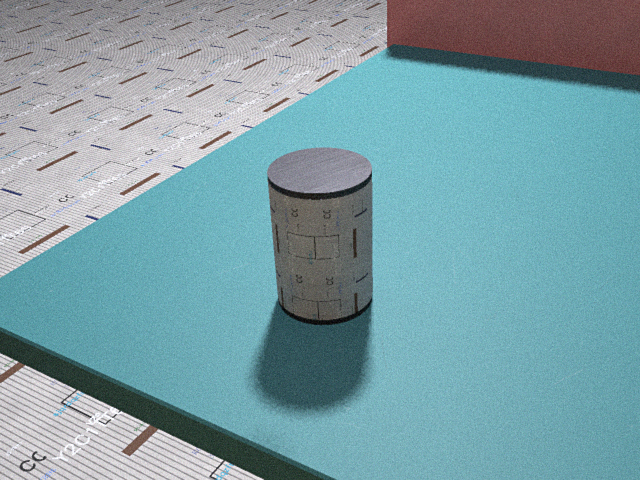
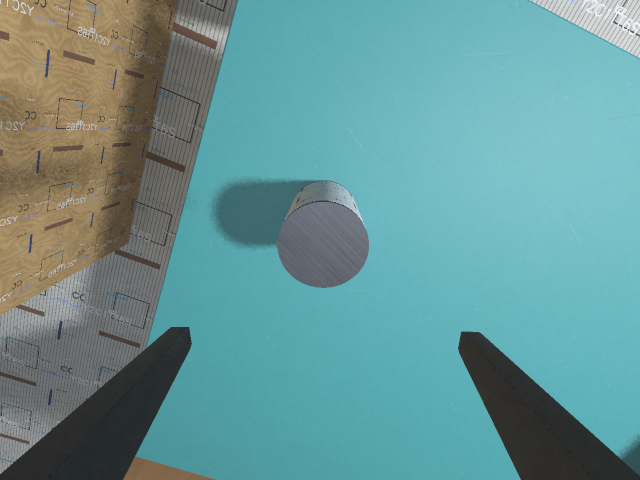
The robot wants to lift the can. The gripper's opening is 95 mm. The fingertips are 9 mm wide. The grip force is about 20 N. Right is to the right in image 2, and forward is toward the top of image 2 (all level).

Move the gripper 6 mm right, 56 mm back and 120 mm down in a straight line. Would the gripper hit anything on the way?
No.
